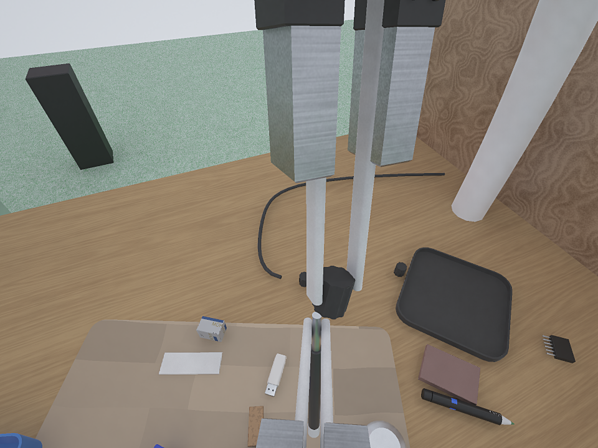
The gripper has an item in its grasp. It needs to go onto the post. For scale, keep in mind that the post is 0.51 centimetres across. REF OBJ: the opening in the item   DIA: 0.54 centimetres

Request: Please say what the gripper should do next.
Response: Tilt the item's rear end 9.6° left and 3.0° to the near side, pivoting on its leading end. Move the item 6 mm left and 3 mm to the far side. Then push it straight on.
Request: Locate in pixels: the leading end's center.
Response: (329, 306)
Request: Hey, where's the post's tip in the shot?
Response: (316, 315)
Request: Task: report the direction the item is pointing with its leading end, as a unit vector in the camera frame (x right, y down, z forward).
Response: [-0.16, 0.88, 0.45]
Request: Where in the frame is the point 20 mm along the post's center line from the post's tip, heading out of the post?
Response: (317, 284)
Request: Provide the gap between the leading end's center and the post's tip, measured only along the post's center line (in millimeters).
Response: 9
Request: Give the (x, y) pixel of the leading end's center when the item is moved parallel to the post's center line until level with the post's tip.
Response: (328, 320)
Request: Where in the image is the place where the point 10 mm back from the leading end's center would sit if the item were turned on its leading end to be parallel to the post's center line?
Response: (329, 291)
